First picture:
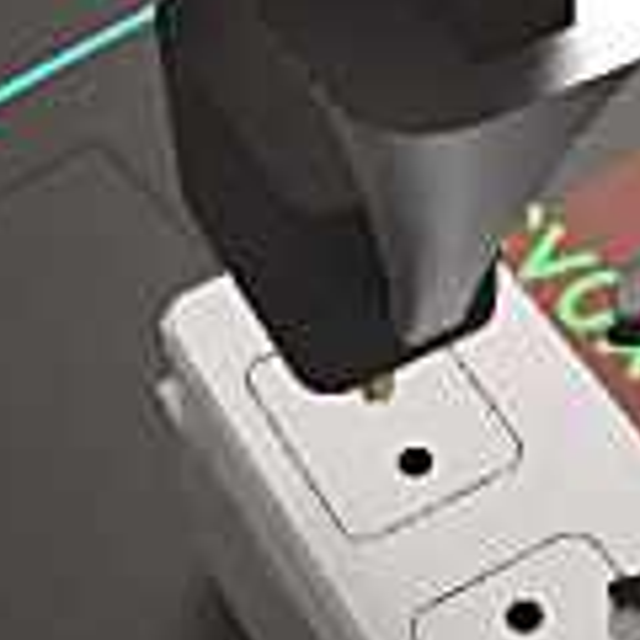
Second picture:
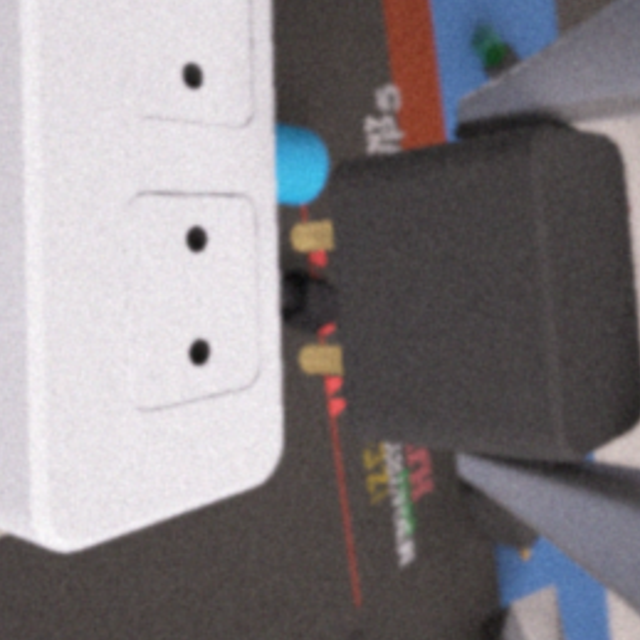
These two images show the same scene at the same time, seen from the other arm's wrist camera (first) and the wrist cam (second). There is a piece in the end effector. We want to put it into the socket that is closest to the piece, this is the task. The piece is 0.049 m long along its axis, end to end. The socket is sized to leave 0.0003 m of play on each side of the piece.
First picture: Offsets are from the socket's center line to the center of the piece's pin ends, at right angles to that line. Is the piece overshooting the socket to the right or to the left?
left
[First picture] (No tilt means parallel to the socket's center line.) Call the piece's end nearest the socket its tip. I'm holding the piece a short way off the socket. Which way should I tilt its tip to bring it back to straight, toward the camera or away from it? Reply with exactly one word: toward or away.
toward
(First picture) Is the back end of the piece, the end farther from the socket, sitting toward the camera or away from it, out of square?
Toward the camera
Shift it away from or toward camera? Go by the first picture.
Away
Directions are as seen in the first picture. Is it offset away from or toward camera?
Toward
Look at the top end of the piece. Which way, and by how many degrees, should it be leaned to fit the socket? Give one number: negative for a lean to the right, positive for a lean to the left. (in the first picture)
+2.0°
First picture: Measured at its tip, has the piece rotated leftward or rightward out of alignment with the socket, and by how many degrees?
Leftward, 2.0°
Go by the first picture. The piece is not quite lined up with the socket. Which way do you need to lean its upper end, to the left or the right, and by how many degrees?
To the left, 2.0°
